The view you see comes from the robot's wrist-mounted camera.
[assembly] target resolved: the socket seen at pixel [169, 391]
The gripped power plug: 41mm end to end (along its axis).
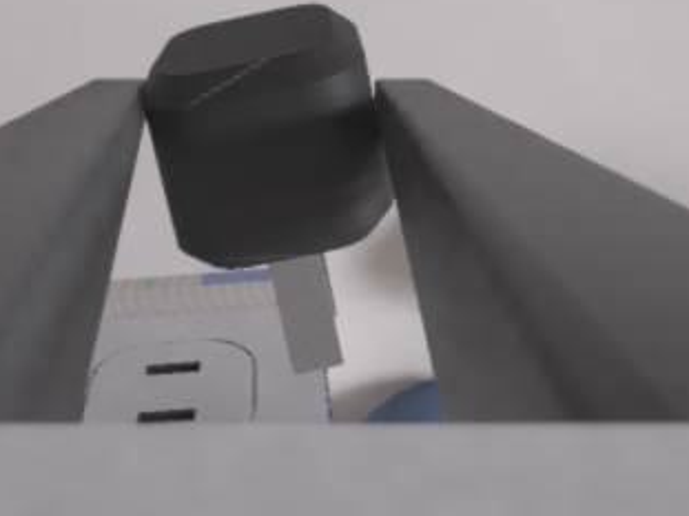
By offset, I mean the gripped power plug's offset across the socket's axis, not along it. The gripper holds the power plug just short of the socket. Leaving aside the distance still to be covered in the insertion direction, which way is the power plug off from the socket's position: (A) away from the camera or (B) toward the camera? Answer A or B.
B

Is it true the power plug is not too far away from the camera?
Yes

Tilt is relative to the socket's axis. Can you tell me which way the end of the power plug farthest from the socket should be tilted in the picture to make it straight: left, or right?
Right

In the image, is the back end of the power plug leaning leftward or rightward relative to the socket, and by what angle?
Leftward, 7°

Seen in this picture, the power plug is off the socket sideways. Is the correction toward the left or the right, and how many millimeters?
Toward the left, 20.0 mm
